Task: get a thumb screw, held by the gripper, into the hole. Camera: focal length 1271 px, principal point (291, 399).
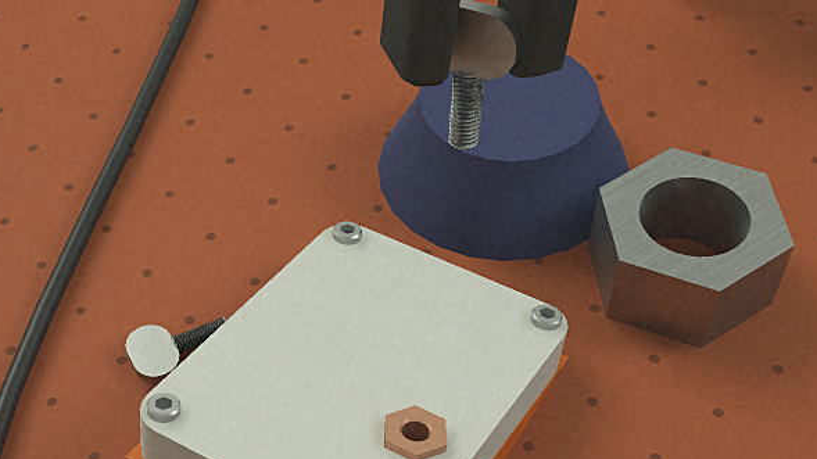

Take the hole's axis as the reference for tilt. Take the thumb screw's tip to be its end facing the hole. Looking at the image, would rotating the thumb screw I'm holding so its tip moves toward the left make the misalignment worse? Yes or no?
No
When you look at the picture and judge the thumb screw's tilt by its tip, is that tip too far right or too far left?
The tip is too far right.
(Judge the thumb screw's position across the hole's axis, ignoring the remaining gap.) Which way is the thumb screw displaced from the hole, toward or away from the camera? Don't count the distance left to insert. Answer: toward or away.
away
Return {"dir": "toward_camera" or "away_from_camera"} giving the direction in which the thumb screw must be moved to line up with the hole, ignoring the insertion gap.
{"dir": "toward_camera"}
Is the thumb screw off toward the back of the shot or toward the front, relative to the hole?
Toward the back
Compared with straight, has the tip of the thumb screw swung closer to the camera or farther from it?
farther
